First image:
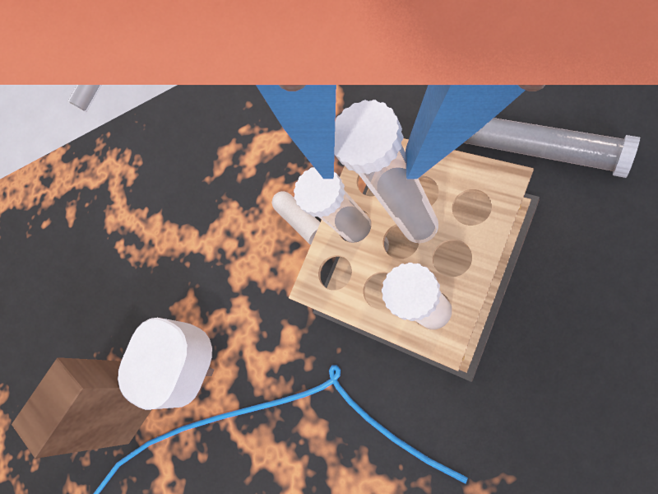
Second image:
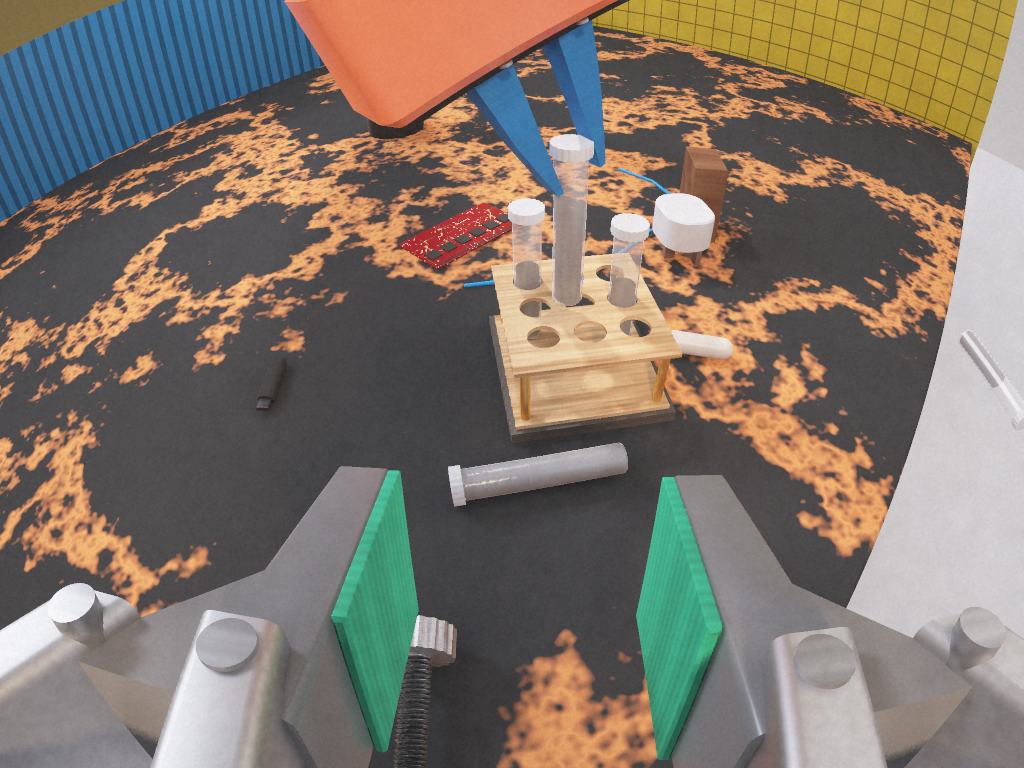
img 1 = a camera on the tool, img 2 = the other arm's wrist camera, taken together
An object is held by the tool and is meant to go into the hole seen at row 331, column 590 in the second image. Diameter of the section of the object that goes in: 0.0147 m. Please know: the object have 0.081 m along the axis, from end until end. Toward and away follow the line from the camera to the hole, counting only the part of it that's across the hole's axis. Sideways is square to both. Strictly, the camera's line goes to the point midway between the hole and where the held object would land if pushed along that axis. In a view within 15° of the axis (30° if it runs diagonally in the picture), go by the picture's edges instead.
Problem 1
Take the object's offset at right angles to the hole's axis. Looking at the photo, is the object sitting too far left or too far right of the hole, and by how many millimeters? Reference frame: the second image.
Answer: Too far left, 12.4 mm
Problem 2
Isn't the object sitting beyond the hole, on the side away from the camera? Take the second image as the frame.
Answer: Yes
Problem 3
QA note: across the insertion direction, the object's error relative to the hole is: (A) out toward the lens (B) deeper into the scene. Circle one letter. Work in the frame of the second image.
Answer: B
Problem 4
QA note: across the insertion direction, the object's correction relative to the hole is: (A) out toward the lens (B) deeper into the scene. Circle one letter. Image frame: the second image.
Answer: A
